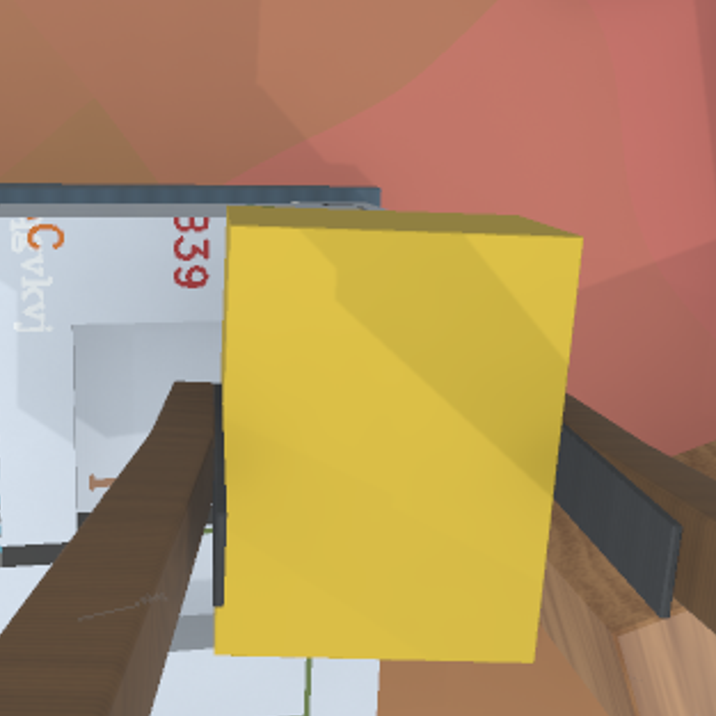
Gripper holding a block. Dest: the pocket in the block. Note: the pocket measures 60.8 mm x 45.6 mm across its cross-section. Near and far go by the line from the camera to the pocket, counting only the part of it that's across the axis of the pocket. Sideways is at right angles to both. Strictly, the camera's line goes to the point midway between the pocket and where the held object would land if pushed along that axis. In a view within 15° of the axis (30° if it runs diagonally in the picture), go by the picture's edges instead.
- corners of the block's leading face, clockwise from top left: [226, 205], [517, 215], [481, 573], [213, 566]
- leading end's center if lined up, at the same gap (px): [220, 526]
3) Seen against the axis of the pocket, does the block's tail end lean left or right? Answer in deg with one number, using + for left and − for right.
+7.0
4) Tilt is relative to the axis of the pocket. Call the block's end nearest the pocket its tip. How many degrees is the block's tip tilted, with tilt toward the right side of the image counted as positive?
7.0°
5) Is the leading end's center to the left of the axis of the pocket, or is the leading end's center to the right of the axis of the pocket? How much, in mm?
right, 29 mm
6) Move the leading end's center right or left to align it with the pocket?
left
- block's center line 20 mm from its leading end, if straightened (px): [405, 445]
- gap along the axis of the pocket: 13 mm
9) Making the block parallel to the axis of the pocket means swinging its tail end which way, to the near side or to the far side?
far side
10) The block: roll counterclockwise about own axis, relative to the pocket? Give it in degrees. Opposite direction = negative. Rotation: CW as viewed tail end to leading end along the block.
-1.2
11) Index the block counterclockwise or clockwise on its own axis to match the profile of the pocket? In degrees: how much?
counterclockwise, 1.2 degrees
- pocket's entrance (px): [209, 491]
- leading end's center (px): [359, 397]
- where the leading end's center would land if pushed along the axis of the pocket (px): [336, 373]
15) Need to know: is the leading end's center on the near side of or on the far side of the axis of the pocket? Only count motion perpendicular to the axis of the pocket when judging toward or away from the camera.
near side
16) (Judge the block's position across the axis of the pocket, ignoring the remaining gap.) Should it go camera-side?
No.
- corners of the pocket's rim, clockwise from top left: [72, 324], [344, 318], [329, 638], [78, 659]
